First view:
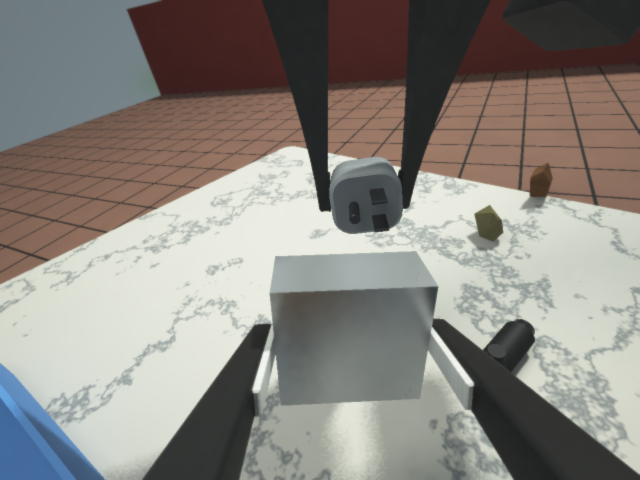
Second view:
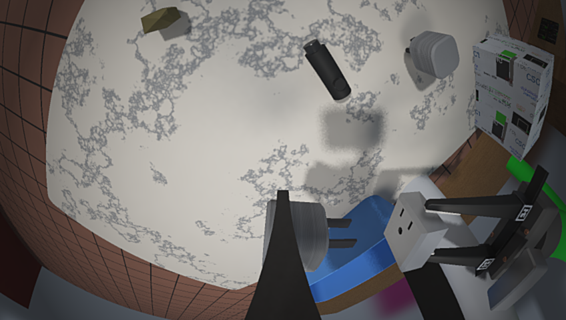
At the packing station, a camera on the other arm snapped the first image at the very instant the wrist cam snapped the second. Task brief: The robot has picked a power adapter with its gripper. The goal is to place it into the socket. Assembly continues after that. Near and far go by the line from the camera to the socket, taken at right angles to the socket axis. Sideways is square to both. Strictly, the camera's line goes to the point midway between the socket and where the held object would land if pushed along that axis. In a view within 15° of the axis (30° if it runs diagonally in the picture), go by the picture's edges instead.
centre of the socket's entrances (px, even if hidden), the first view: (368, 305)
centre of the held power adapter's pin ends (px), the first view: (368, 218)
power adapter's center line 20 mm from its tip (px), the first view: (366, 201)
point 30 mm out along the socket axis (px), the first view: (355, 259)
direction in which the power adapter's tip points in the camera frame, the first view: [-0.06, 0.45, -0.89]
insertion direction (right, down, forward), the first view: [0.04, 0.44, -0.90]
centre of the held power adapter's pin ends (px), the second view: (349, 238)
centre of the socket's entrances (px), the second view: (403, 224)
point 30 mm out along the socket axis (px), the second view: (363, 229)
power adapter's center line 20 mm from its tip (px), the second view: (313, 238)
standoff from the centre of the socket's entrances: 43.6 mm
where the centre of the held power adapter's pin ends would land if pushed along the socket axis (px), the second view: (414, 229)
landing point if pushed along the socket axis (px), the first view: (393, 273)
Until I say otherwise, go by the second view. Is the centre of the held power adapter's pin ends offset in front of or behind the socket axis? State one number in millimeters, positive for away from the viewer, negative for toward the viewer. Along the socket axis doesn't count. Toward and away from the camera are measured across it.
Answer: -13.0
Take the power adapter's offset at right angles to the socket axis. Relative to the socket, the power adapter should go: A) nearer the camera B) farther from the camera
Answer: B
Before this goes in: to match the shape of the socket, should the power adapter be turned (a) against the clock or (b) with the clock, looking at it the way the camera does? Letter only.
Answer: a
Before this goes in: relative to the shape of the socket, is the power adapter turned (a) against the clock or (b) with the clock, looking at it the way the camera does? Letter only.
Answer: b
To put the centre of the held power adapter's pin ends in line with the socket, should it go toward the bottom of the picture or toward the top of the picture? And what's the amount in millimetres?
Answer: 4.4 mm up
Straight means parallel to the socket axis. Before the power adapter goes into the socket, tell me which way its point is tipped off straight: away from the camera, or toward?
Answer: Away
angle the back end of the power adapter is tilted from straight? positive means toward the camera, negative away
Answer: +5°
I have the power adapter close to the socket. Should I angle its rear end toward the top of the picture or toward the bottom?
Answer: Bottom
